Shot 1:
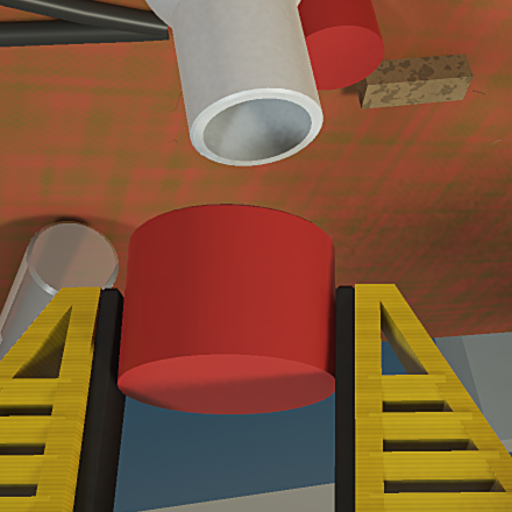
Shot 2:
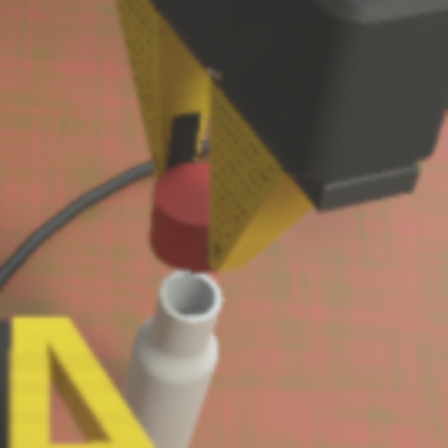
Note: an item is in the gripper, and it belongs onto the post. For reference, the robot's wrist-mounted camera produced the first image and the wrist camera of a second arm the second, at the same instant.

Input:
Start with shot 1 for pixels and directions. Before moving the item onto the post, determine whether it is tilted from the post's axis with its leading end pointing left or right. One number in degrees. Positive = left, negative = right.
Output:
-11
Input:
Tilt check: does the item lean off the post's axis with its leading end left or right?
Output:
Right
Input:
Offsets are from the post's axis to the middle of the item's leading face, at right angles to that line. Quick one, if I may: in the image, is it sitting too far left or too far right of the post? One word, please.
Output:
left
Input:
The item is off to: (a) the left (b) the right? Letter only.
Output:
a
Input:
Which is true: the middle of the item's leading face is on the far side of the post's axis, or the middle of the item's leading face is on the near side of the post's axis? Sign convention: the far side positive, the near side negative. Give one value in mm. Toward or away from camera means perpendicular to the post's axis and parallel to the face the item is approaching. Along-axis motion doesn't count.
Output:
-0.5
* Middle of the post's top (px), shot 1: x=257, y=131
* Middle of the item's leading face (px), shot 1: x=233, y=249
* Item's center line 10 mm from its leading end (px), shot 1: x=230, y=342
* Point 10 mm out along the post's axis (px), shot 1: x=273, y=210
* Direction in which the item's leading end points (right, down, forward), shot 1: [-0.03, -0.92, 0.40]
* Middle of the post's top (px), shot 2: x=190, y=295
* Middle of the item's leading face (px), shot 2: x=194, y=242
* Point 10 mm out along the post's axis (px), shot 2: x=197, y=270
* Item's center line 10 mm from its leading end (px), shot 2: x=198, y=209
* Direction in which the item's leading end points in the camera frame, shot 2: [0.00, 0.71, 0.71]
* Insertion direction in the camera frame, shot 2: [-0.06, 0.57, 0.82]
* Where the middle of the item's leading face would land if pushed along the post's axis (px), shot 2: x=185, y=278
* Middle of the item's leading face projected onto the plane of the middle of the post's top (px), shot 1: x=213, y=136
